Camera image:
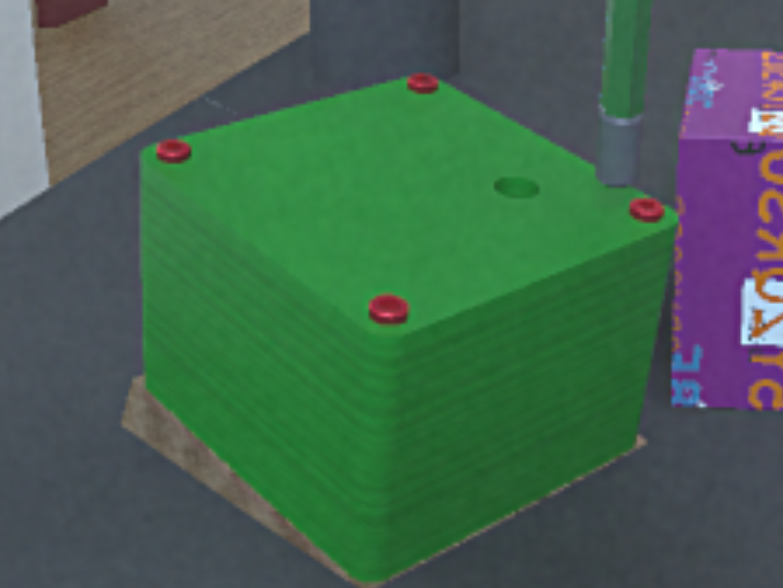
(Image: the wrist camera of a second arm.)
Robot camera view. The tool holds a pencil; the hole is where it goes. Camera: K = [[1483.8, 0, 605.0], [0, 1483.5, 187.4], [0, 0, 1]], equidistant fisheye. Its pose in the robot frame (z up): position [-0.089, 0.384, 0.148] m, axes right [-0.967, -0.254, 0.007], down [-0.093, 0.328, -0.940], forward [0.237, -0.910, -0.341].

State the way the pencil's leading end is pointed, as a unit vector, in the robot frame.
[0.10, -0.17, -0.98]
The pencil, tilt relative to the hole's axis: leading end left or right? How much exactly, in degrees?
right, 4.7°
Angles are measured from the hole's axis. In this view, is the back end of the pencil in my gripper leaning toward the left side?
Yes
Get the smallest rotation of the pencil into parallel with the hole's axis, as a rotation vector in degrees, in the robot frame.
[5, -4, 1]
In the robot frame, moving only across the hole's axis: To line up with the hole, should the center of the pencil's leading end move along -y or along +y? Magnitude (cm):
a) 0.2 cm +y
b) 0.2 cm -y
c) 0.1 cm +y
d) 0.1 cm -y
a
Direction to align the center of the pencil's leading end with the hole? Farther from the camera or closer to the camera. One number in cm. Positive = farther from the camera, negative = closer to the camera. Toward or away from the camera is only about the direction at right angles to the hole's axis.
0.2
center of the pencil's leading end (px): [616, 180]
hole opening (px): [516, 187]
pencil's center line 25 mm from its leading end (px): [625, 51]
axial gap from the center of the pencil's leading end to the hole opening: 0.5 cm
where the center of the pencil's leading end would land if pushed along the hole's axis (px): [612, 205]
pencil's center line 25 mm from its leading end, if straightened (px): [638, 48]
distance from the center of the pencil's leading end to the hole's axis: 1.7 cm
